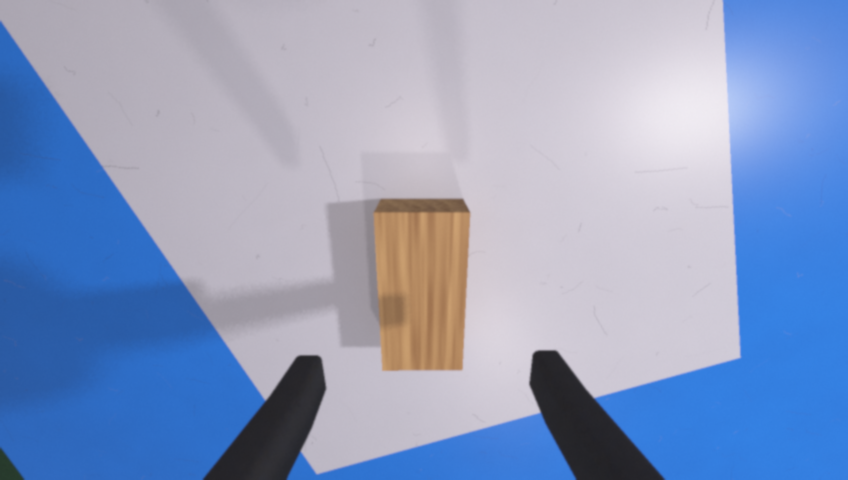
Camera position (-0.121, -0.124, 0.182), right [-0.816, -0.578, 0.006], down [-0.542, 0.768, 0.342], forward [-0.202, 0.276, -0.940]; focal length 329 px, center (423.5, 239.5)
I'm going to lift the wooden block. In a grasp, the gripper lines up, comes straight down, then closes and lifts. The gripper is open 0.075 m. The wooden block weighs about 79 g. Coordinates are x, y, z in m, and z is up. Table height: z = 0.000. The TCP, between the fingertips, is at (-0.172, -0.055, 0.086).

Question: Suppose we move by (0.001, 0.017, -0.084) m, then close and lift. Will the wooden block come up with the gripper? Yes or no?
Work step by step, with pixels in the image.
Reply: Open fingertips: (346, 292) and (468, 290)
Their height above the table: 0.003 m
Way in: clear.
The fingers overlap it by 0.027 m from their tips.
Width at the pads: 0.046 m
Once gripped, the pads press on it head-on.
Weight: about 79 g
Center of mass: (422, 285), 0.011 m horizontally from the middle of where it's gripped
The pads can hold that.
Answer: Yes

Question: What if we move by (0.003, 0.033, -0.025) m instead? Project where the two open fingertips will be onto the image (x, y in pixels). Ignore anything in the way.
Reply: (298, 379) and (461, 375)

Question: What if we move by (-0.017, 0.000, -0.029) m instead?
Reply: (374, 344) and (538, 340)

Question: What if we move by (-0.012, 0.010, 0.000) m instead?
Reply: (338, 405) and (536, 401)
